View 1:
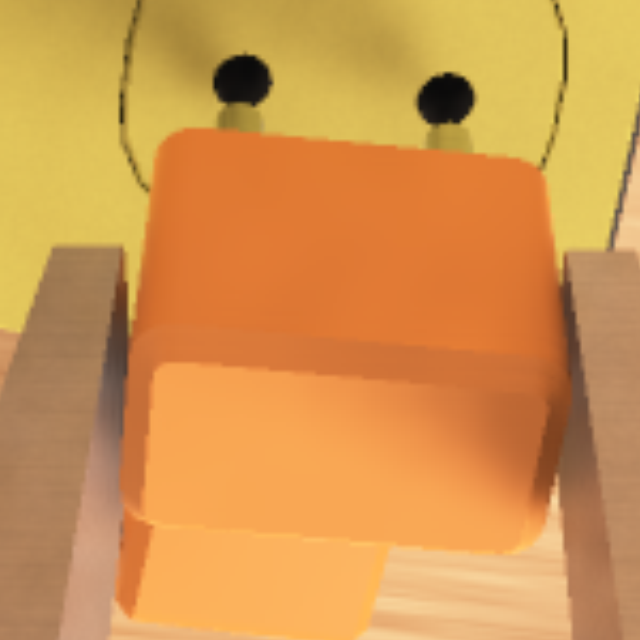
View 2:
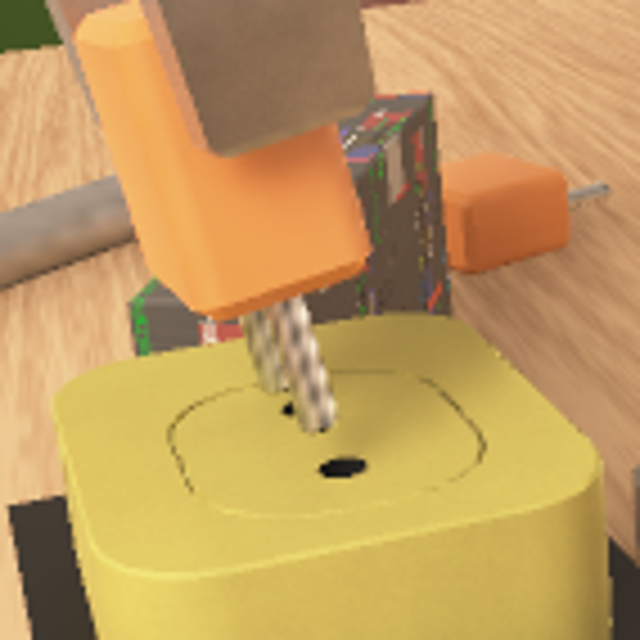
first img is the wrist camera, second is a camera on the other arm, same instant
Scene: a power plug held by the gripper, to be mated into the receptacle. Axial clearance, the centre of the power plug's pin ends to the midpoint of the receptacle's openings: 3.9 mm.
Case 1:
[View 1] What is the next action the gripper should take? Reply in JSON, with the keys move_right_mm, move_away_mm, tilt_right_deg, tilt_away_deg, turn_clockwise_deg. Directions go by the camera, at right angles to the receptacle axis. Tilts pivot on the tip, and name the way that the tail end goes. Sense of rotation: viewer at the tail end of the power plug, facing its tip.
{"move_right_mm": 1.1, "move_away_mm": -1.9, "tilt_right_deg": 9, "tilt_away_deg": -6, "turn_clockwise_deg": 3}
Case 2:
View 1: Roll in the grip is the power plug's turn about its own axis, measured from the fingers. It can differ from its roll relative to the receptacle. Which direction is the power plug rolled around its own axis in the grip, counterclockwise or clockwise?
Clockwise
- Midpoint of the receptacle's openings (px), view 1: (344, 91)
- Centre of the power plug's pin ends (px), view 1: (344, 130)
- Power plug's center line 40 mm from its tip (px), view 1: (342, 405)
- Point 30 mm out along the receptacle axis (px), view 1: (390, 236)
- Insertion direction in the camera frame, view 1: [-0.10, -0.46, 0.88]
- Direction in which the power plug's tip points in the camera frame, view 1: [0.02, -0.58, 0.82]
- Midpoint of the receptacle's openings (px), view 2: (322, 436)
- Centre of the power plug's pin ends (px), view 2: (299, 407)
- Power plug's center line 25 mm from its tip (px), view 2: (234, 194)
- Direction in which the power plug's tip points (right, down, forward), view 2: [0.26, 0.92, 0.29]
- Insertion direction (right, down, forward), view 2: [0.09, 0.93, 0.36]
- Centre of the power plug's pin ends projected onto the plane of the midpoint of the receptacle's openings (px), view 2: (303, 439)
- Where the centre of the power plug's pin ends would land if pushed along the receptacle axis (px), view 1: (339, 113)
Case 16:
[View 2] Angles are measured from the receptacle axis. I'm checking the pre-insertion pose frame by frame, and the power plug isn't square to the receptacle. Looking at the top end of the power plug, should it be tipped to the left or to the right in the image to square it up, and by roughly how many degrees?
To the right, about 10°
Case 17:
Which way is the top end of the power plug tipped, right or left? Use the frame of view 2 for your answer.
It's tipped left.
